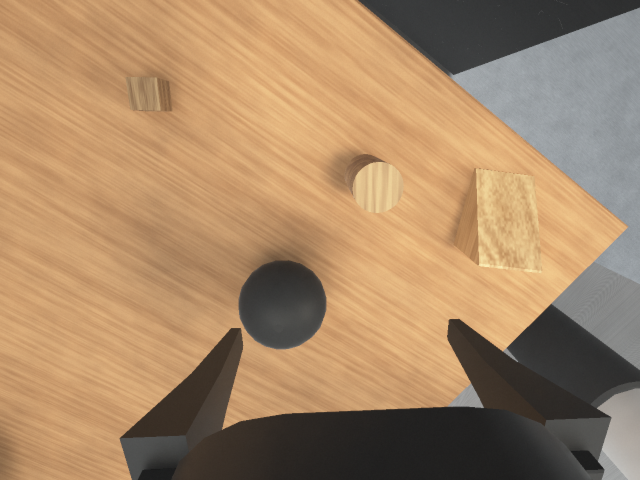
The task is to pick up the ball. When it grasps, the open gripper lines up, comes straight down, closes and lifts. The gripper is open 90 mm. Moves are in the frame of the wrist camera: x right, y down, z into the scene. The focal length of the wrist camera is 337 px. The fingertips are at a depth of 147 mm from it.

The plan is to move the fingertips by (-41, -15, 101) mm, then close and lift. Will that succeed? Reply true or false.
false

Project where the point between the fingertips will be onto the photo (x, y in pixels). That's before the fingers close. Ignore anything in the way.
(278, 274)

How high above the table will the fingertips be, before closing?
50 mm

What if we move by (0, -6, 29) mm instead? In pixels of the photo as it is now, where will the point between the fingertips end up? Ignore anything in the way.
(341, 305)

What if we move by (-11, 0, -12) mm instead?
(321, 340)

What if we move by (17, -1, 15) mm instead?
(379, 323)

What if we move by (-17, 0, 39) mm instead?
(310, 313)
